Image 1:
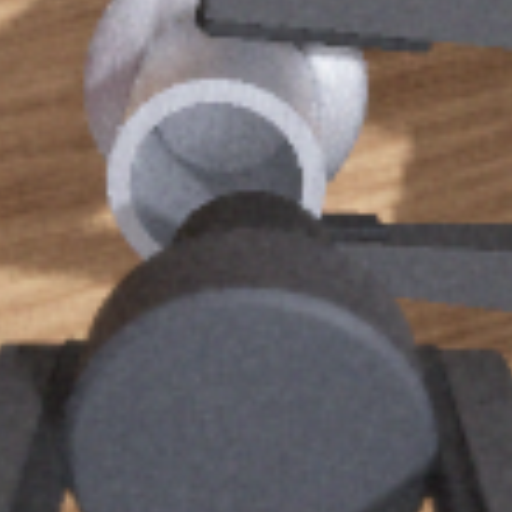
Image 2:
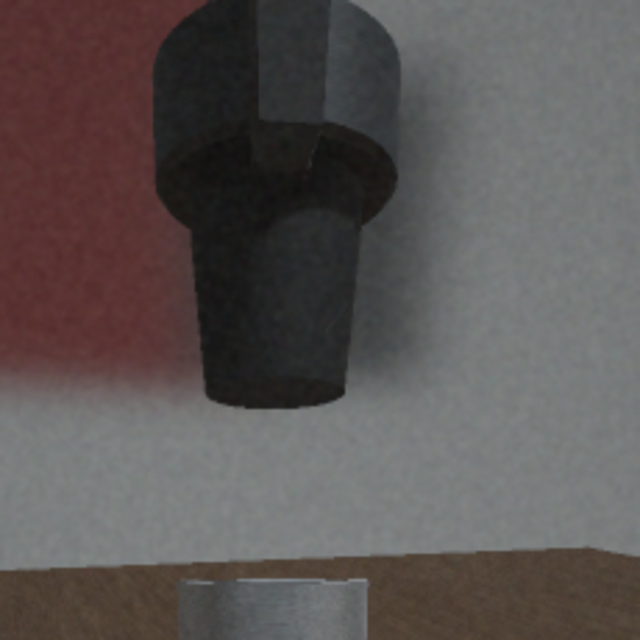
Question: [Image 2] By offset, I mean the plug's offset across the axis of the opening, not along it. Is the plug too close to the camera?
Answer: Yes.
